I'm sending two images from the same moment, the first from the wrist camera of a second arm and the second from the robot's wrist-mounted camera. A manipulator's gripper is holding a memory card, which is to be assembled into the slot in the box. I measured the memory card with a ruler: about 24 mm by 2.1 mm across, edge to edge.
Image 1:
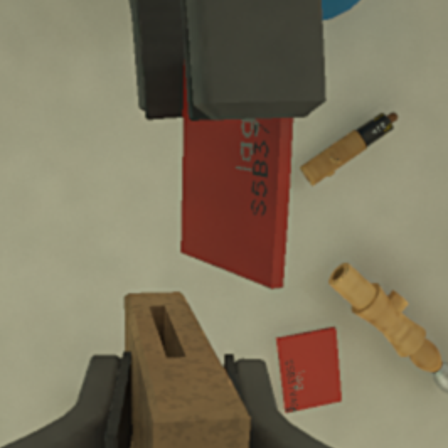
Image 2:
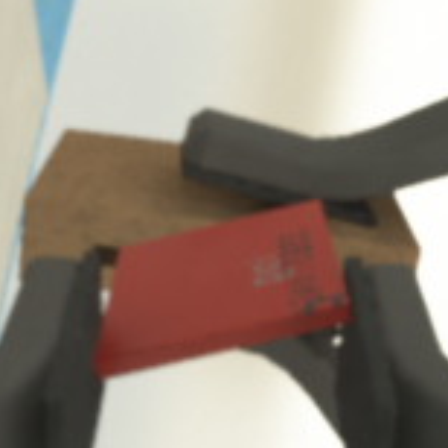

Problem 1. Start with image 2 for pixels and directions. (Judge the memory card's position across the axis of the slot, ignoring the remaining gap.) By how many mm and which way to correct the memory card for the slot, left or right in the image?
3.8 mm left
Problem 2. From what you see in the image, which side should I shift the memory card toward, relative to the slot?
The left
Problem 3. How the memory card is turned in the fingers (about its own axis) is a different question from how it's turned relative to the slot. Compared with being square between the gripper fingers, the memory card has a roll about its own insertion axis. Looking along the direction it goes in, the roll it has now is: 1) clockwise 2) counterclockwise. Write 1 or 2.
2
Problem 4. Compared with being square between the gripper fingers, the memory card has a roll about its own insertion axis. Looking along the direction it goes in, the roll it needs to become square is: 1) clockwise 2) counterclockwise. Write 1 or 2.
1
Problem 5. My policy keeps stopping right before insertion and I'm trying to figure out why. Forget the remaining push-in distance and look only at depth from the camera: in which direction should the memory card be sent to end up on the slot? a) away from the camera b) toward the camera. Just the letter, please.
a
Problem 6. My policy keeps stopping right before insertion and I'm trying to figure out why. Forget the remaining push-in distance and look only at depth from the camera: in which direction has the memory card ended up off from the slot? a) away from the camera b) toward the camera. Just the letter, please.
b
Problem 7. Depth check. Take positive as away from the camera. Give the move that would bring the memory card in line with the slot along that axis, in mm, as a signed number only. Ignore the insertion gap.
+8.5
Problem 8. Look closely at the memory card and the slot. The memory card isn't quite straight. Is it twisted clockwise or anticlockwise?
anticlockwise
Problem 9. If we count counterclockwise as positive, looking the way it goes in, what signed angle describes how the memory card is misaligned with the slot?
22°
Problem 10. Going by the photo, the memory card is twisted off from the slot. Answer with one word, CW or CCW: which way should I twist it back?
CW
